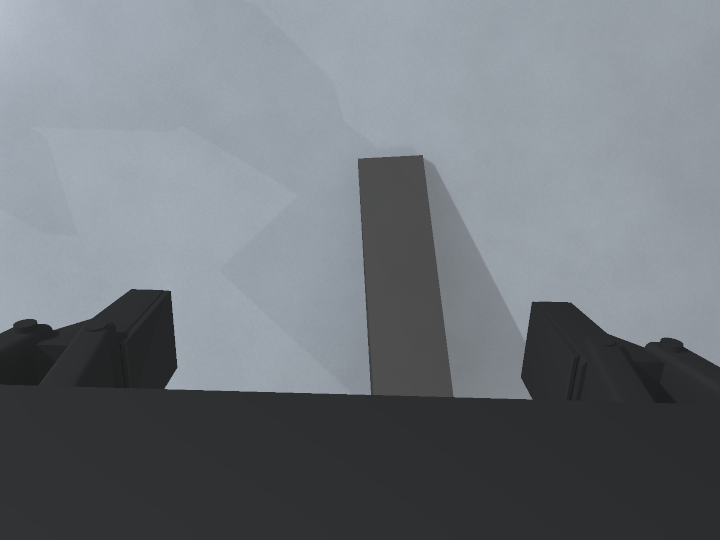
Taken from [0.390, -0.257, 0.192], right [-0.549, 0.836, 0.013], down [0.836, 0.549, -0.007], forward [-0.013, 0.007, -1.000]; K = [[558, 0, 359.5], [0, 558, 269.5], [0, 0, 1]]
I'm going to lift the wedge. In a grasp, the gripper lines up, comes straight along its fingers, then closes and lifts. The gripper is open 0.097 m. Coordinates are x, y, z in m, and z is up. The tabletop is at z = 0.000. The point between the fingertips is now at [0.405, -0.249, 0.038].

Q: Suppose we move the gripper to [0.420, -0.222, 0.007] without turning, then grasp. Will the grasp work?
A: Yes

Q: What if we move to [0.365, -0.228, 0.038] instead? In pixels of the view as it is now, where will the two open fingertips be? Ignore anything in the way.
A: [317, 249] and [665, 260]

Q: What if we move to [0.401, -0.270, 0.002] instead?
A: [163, 274] and [447, 282]

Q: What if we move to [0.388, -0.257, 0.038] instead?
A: [182, 260] and [532, 271]

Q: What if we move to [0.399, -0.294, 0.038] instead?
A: [48, 222] and [401, 233]

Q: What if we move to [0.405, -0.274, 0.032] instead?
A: [106, 279] and [446, 289]

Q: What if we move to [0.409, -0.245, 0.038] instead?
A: [175, 349] and [526, 359]
